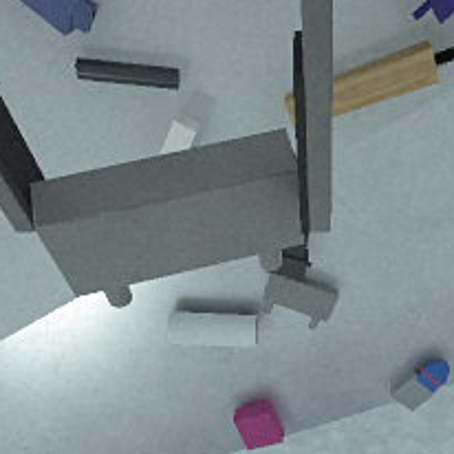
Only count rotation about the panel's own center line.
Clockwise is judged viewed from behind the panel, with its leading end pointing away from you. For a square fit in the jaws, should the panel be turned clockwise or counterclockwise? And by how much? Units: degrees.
clockwise, 16°
